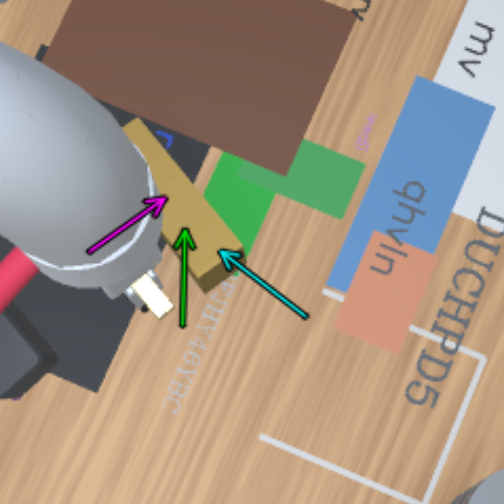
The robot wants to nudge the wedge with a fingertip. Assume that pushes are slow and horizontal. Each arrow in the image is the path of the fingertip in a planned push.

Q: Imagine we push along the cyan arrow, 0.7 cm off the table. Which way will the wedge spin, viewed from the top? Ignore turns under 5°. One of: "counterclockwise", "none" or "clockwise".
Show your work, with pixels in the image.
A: The push goes from (305, 316) to (221, 251).
In the image, it goes mostly left.
The center of mass is at (184, 220).
The push's line passes through the center of mass.
Pushing left, through the center of mass, slides it with almost no turn.
Answer: none
